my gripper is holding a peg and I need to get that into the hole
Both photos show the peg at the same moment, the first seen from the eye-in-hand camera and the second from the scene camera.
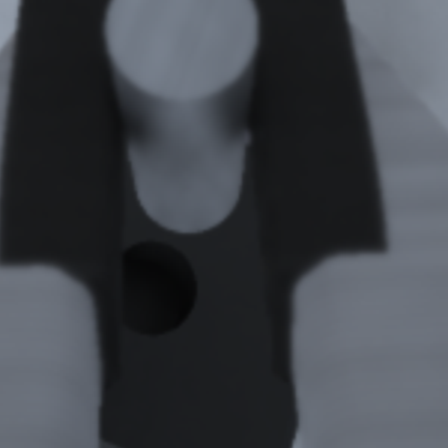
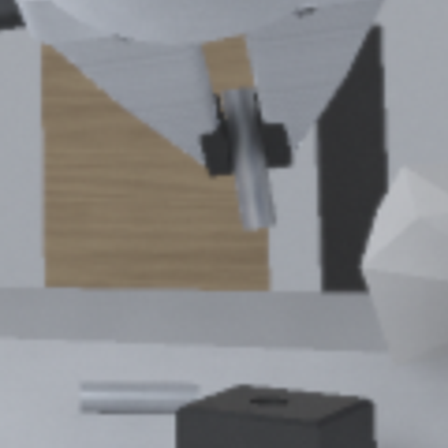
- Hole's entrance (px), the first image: (152, 287)
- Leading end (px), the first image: (188, 178)
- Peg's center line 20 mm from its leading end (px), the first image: (184, 93)
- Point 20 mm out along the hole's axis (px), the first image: (175, 257)
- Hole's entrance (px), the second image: (269, 401)
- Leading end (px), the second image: (259, 227)
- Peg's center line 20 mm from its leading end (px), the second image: (245, 138)
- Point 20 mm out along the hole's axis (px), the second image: (266, 307)
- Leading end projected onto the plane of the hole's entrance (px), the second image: (265, 398)
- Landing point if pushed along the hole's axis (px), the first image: (141, 254)

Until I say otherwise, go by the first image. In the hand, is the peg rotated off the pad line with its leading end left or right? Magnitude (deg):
0°

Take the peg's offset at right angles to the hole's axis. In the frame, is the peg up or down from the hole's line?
It's up from the line in the frame.

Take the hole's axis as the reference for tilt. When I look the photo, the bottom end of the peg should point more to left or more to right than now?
left

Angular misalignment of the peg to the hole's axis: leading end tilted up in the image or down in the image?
Down

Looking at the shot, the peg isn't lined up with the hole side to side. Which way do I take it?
Right

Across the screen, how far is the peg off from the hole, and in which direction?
1.0 mm to the left

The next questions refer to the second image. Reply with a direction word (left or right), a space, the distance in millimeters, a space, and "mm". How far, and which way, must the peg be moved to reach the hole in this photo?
right 0.9 mm

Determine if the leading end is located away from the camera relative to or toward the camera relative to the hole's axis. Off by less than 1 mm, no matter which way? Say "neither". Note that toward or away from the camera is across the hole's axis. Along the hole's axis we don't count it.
Away

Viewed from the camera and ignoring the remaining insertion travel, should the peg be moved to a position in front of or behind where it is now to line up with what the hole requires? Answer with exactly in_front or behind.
in_front

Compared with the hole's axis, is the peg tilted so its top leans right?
No

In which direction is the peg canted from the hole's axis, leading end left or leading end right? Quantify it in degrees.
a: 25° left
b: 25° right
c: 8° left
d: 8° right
d
